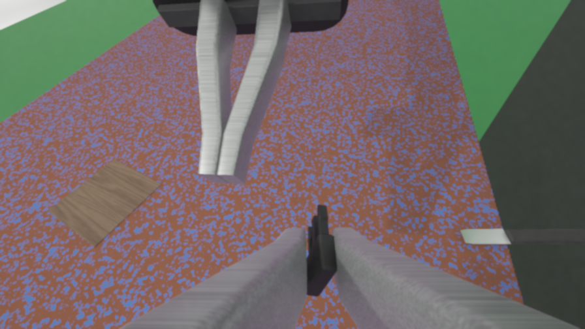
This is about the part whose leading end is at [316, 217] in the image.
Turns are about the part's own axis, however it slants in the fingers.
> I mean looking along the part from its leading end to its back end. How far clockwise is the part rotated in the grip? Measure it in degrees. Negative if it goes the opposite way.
-15.7

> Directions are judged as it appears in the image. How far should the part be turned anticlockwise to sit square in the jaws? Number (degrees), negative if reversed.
15.7

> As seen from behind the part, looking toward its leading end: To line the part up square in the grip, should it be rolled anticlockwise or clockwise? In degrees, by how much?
anticlockwise, 15.7 degrees

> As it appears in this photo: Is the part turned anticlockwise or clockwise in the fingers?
clockwise
